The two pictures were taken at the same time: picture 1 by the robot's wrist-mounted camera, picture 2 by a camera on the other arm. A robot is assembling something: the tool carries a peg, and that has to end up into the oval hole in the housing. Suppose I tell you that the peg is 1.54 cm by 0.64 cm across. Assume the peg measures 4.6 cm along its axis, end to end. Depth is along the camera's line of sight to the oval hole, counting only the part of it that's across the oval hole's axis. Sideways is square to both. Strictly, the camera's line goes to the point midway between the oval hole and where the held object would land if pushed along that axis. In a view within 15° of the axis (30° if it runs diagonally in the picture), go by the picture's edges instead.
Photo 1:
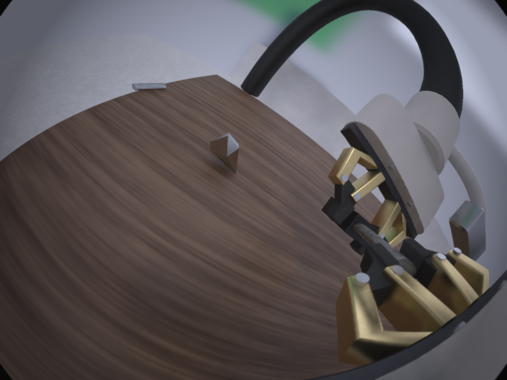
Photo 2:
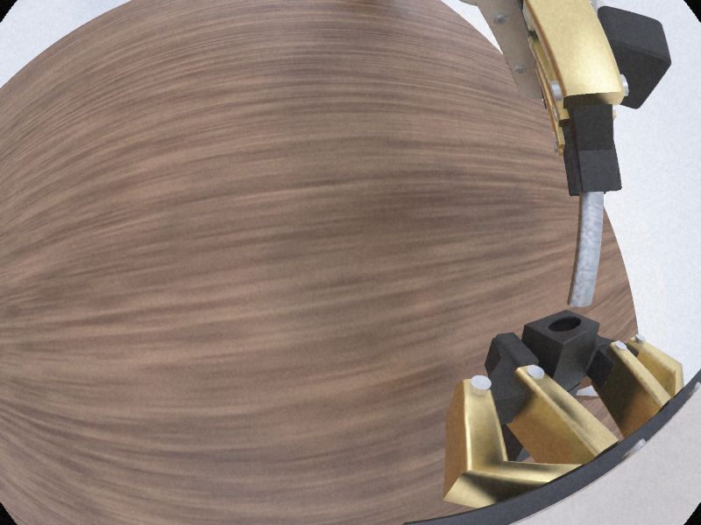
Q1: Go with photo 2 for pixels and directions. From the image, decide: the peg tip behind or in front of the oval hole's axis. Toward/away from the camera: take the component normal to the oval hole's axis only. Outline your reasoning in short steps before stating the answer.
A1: Photo 2: leading end at (579, 302), oval hole at (565, 323)
Photo 1: leading end at (362, 230), oval hole at (363, 232)
Let g be the gap along the axis, d the offset away from photo 2's camera, and s the offset to the right in photo 2
s ≈ 3.1 mm
In photo 2 it looks 6.7 mm out along the axis: 0.94 g + 0.35 d - 0.01 s = 6.7
In photo 1 it looks -1.0 mm out along the axis: 0.63 g - 0.7 d - 0.34 s = -1.0
Solving: g = 5.4 mm, d = 4.8 mm
=> behind
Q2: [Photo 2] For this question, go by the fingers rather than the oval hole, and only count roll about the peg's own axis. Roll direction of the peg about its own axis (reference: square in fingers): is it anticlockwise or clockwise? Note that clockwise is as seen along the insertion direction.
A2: clockwise
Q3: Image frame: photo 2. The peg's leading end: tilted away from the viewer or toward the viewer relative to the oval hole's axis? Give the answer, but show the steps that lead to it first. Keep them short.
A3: If it were straight, the peg would be seen about 74° from end-on
It's seen about 79° from end-on
Its back end leans 79 - 74 = 5° away from the viewer, so its leading end points toward the viewer
=> toward
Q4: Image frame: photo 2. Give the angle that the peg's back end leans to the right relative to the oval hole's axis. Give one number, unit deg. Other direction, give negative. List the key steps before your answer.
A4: Leading end at (579, 302)
30 mm back along its center line: (591, 199)
If it were straight, that would be at (589, 197)
The difference has a component of 2.8 px to the right
At about 3.13 px/mm, that's 2.8 / 3.13 = 0.9 mm
Its back end leans asin(0.9 / 30) = 2° that way, so its leading end points to the left
=> 2
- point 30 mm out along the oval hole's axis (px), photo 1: (389, 254)
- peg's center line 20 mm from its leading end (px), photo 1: (378, 243)
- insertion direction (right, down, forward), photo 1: [0.02, -0.19, 0.98]
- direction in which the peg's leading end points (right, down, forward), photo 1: [0.11, -0.14, 0.98]
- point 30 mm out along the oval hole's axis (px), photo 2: (579, 215)
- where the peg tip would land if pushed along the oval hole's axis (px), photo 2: (575, 320)
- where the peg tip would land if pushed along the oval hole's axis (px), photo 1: (358, 227)
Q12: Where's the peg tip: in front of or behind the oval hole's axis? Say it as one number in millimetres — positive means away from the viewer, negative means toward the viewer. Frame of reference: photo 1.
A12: -5.7
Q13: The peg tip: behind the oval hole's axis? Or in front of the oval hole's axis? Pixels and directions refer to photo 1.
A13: in front
